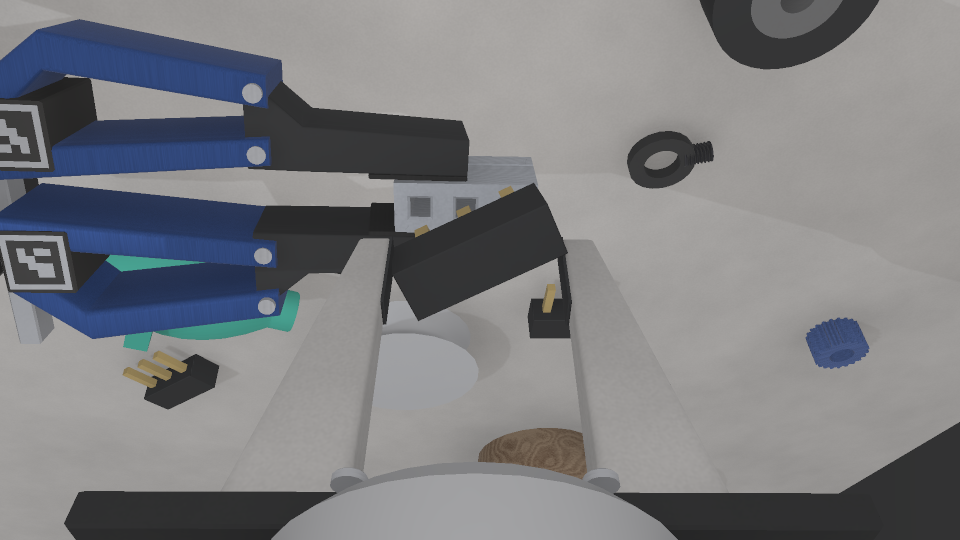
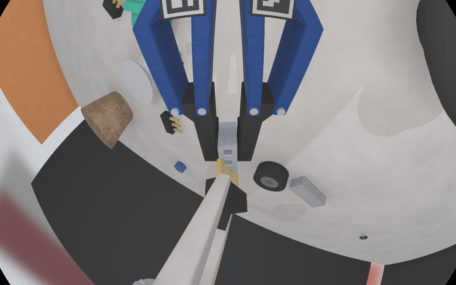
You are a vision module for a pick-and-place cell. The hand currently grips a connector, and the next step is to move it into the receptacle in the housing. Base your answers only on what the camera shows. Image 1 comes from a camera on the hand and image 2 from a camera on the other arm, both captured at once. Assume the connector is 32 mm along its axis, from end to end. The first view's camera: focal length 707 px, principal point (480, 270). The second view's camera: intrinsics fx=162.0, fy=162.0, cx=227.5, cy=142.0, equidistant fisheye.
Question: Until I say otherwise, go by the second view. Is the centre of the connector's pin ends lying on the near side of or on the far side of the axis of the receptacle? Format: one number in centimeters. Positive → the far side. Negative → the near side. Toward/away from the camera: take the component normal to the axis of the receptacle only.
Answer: 0.00

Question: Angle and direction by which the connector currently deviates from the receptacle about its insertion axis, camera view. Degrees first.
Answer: 24.8° counterclockwise

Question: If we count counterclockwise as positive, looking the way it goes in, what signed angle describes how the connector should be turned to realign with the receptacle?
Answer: -24.8°

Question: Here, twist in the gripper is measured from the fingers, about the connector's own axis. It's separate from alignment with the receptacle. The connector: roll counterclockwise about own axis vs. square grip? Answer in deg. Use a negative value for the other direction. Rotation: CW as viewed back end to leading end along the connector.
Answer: 24.0

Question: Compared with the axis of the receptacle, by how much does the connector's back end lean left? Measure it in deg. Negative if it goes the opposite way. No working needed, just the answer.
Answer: -0.3

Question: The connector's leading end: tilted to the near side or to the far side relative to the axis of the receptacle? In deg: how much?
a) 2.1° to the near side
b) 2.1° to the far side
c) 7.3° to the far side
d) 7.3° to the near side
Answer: d

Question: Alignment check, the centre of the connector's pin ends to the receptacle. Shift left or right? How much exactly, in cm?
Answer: Right, 0.01 cm

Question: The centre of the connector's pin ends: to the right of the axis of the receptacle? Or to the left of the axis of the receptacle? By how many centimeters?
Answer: Left, 0.01 cm
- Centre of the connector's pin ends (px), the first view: (465, 213)
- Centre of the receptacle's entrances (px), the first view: (465, 209)
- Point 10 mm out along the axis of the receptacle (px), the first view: (464, 222)
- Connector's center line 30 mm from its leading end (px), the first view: (480, 260)
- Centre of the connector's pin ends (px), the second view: (228, 166)
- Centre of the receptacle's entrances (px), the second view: (228, 163)
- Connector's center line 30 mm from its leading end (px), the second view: (228, 205)
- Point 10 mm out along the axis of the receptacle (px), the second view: (228, 173)
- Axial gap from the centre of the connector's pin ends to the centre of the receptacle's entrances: 0.34 cm
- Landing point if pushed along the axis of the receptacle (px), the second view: (228, 163)
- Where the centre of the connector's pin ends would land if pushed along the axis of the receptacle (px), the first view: (465, 209)

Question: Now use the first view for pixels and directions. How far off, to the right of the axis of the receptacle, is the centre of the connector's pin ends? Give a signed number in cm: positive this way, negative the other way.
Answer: 0.00
